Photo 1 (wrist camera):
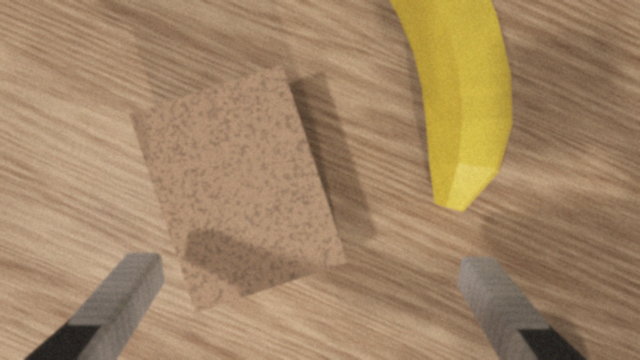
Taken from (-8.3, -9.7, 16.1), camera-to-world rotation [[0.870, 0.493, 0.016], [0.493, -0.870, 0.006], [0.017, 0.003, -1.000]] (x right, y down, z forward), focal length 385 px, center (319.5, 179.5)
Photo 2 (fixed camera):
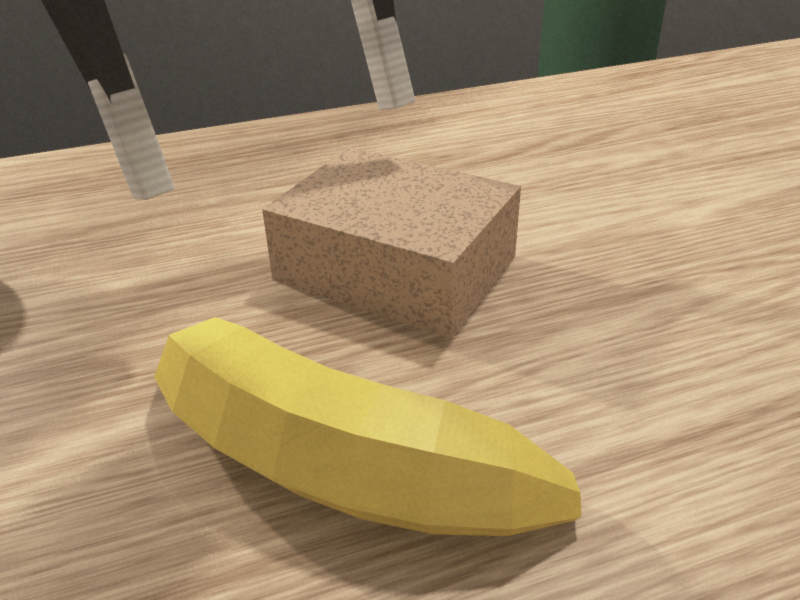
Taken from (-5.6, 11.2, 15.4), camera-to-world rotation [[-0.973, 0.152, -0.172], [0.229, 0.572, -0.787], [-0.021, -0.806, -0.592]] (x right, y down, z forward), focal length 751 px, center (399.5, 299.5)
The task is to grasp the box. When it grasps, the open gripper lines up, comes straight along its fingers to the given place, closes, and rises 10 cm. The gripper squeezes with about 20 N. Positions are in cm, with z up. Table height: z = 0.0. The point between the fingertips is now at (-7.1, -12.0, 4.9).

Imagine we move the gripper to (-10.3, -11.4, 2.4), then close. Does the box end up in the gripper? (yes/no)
yes

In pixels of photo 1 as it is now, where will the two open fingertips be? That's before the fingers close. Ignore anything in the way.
(118, 192) and (360, 195)

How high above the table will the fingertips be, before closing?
2.4 cm
